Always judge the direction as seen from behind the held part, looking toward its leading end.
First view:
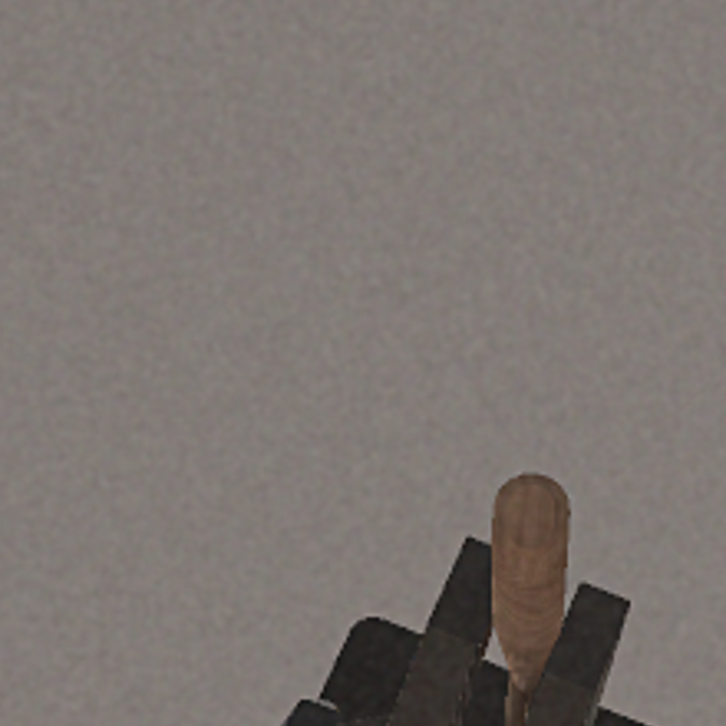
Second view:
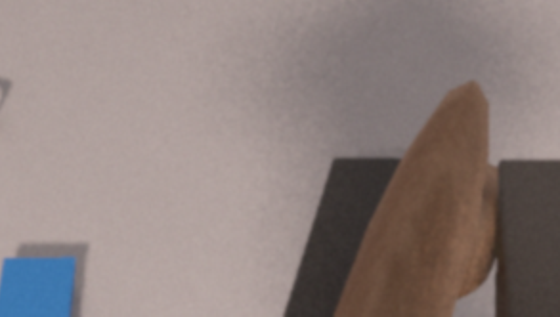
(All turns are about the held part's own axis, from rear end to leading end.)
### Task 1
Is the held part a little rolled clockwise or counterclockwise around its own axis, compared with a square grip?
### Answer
Clockwise
